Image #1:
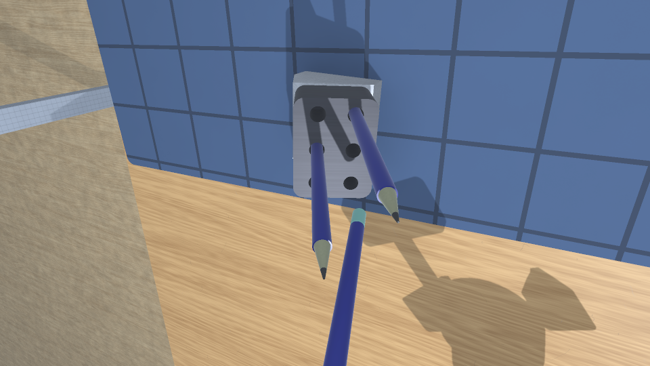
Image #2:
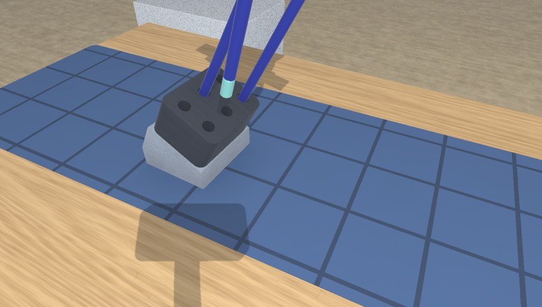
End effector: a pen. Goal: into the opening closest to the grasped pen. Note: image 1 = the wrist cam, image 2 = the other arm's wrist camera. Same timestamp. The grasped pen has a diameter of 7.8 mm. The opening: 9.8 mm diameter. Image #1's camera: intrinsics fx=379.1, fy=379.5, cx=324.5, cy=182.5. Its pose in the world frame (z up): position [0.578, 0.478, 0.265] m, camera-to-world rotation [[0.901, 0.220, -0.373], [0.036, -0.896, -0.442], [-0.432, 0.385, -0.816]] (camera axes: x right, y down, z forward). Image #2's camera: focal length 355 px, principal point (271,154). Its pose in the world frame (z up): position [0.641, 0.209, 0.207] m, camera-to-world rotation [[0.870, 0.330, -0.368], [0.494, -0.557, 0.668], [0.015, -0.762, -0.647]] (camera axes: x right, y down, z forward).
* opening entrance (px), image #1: (350,183)
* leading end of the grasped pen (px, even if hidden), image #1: (359,213)
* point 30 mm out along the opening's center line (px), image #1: (355,206)
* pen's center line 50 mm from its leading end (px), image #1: (350,269)
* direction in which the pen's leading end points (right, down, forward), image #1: [0.16, -0.45, 0.88]
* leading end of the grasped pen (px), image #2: (225,95)
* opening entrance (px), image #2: (208,126)
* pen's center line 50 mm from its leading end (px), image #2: (240,25)
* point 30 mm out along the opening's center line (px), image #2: (221,99)
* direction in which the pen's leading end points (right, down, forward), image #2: [-0.25, 0.63, 0.73]
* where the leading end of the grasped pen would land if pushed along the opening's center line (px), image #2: (209,127)
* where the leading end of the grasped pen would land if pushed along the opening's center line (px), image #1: (352,184)
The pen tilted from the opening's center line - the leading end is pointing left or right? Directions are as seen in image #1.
right
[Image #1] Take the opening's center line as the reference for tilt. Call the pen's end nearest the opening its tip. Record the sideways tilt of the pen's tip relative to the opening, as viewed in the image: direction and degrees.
Right, 11°
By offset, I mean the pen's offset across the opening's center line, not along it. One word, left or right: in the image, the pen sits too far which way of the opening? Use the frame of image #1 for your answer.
right
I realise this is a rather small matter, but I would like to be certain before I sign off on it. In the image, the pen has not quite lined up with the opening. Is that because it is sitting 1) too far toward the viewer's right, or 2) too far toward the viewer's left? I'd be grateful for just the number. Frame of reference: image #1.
1
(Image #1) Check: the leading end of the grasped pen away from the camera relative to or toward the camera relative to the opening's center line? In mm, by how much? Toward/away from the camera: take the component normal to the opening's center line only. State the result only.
away, 1 mm
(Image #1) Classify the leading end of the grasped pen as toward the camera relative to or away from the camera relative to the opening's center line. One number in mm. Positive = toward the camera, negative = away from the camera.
-1
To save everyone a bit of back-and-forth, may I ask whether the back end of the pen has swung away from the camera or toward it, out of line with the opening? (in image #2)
Away
